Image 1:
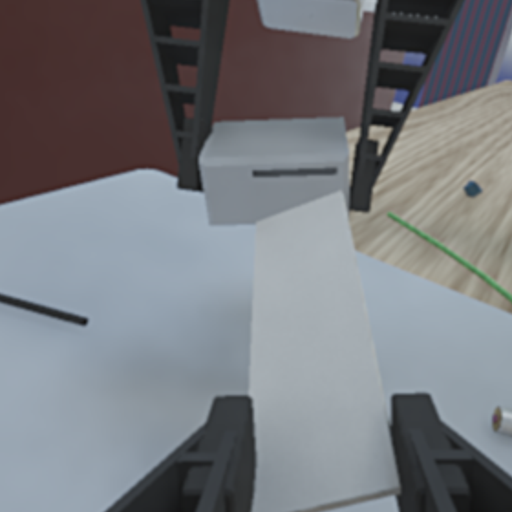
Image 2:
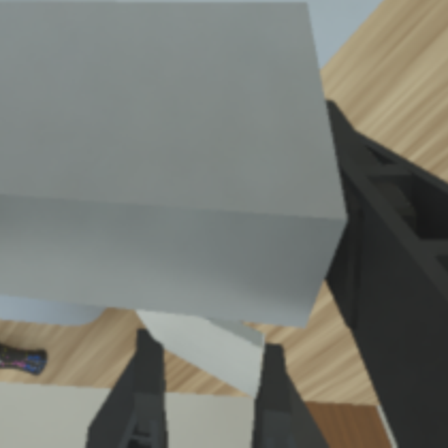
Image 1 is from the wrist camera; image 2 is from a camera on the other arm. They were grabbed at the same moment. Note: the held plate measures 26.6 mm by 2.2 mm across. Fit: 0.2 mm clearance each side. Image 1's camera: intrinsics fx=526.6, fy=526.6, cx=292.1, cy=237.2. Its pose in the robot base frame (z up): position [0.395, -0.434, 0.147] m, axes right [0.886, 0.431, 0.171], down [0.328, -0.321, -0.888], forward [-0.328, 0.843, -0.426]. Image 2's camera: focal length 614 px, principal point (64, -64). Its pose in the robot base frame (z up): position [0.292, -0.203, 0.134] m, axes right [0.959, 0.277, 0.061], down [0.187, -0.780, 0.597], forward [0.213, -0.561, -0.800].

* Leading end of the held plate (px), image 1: (299, 209)
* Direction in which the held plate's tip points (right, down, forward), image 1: [-0.03, -0.60, 0.80]
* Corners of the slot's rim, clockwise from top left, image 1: (252, 170), (337, 167), (337, 174), (252, 177)

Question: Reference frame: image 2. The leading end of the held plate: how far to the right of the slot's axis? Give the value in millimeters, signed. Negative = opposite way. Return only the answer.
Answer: 2

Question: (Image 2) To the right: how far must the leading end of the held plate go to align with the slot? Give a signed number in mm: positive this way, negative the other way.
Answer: -2

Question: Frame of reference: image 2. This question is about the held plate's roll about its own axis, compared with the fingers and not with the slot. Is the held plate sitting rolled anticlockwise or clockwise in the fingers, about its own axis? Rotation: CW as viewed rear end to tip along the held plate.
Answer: Anticlockwise
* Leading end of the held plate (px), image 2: (182, 300)
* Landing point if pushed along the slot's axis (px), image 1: (300, 179)
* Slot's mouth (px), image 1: (294, 172)
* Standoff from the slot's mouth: 20 mm
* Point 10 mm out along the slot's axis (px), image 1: (294, 186)

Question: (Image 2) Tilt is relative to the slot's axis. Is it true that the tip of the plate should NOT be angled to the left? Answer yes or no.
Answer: yes

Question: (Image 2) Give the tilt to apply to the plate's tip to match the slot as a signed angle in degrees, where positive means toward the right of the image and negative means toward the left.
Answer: +4°

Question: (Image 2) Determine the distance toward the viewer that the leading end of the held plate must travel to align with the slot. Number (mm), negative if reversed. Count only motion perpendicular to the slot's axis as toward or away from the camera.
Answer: 2

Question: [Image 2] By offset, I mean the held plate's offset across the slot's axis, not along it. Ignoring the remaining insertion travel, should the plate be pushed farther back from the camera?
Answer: No.

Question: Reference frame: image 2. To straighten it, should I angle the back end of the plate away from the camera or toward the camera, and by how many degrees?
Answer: Toward the camera, 5 degrees
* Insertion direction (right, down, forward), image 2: [-0.16, -0.72, -0.68]
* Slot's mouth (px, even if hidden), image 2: (167, 275)
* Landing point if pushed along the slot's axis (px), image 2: (178, 257)

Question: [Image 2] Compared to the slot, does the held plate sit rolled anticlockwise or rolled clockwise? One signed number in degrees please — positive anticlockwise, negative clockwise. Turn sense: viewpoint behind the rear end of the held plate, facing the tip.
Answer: 20

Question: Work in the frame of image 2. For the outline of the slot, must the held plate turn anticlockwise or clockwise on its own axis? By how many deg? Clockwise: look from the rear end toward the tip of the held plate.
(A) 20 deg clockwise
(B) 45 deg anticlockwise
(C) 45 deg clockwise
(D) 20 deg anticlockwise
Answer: A
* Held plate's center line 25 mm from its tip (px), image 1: (303, 264)
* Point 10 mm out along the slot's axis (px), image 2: (169, 298)
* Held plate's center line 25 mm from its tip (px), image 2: (192, 326)
